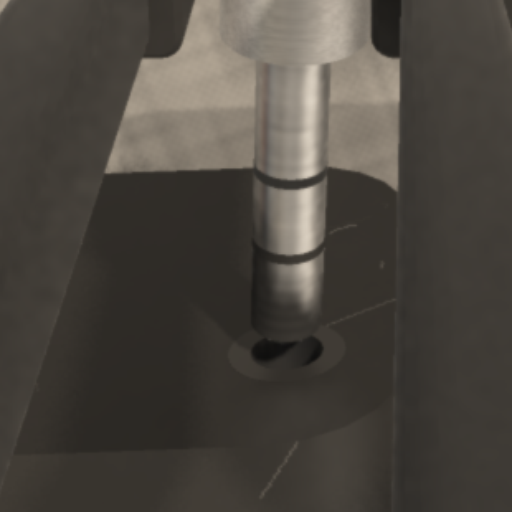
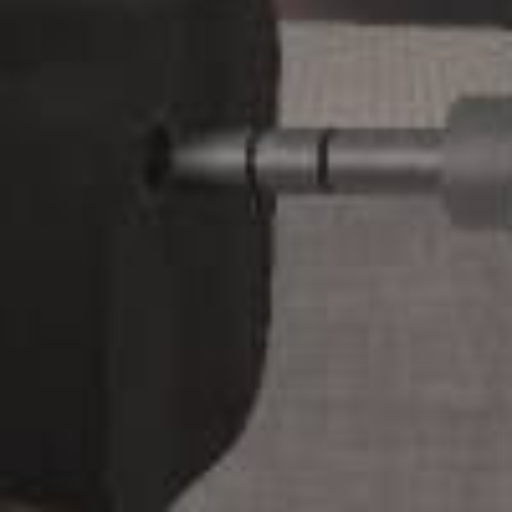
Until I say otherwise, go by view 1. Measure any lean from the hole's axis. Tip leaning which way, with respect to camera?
Away from the camera.
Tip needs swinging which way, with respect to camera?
Toward the camera.
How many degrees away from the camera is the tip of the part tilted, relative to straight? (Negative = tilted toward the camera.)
7°
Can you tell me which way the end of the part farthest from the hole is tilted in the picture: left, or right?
Right
